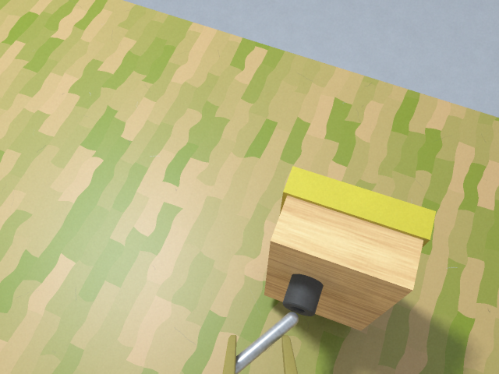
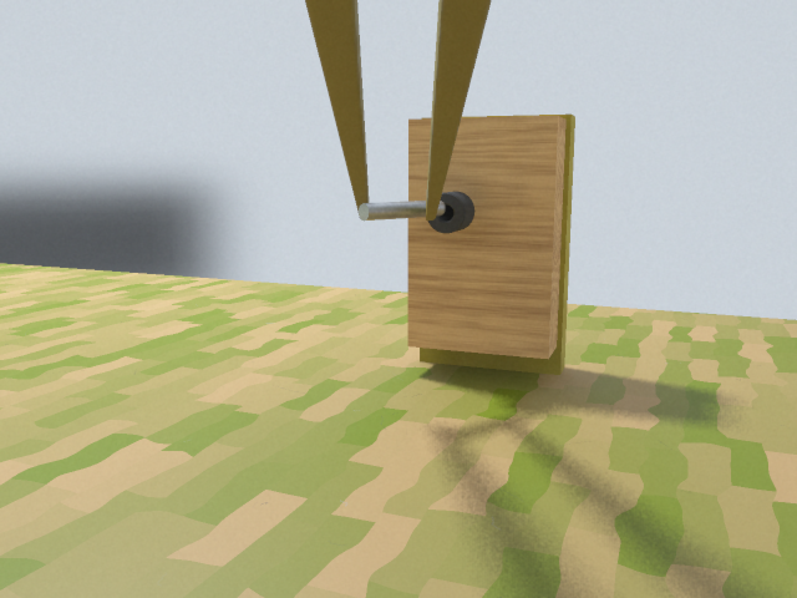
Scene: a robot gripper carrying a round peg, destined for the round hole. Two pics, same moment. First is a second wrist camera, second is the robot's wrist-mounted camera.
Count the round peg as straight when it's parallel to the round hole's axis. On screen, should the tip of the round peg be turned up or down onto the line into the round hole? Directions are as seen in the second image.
up
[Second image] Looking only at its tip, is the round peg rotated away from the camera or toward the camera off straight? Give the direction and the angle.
Toward the camera, 31°
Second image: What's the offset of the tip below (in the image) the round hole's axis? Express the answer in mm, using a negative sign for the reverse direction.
-1.6
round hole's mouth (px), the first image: (298, 309)
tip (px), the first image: (296, 314)
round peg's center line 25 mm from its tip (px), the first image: (240, 362)
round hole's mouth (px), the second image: (445, 213)
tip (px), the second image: (443, 207)
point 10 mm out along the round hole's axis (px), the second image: (434, 215)
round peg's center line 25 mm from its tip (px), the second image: (373, 211)
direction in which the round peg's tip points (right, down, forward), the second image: [0.78, -0.11, 0.61]
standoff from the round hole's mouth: 2.1 mm
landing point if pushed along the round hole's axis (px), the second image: (445, 207)
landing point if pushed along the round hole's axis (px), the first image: (298, 309)
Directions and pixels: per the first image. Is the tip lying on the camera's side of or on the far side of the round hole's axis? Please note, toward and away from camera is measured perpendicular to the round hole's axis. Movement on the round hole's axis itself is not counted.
camera's side
